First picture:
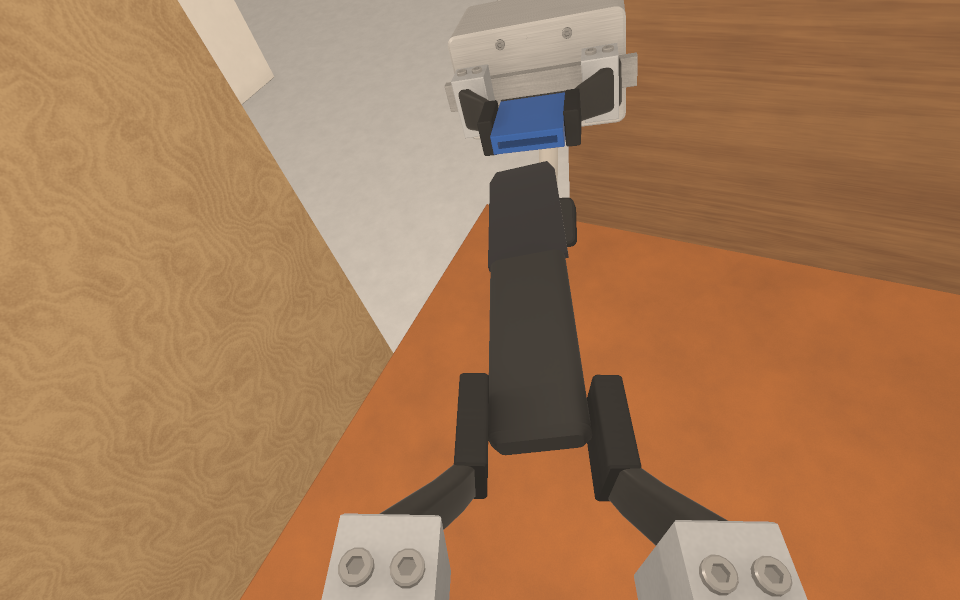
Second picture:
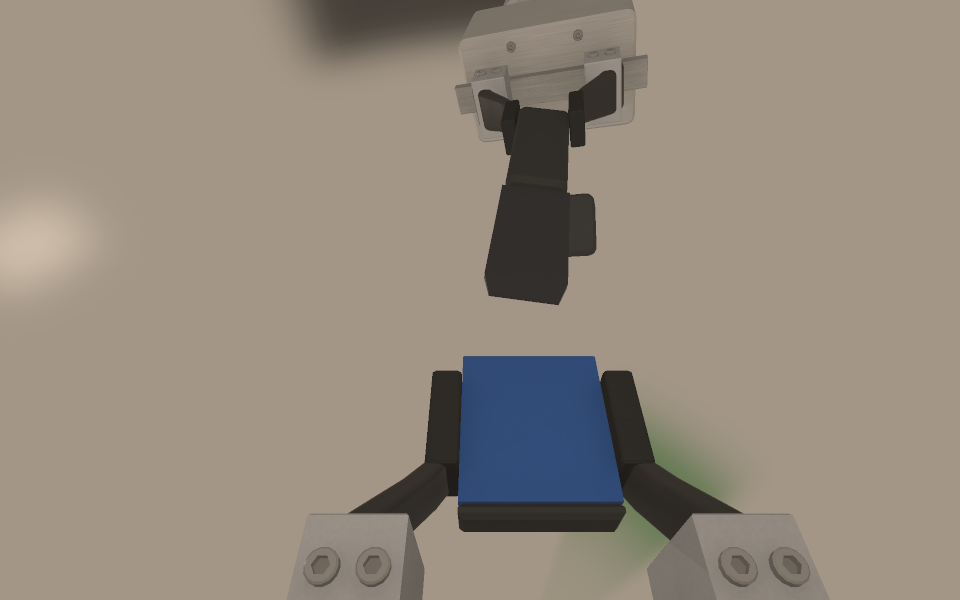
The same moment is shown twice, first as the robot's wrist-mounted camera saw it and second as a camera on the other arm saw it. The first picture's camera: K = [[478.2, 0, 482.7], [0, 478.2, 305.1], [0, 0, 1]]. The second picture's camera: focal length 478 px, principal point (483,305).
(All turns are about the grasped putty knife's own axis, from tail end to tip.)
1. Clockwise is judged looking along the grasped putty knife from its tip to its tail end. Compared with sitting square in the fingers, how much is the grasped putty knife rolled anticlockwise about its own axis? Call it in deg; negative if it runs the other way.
-15
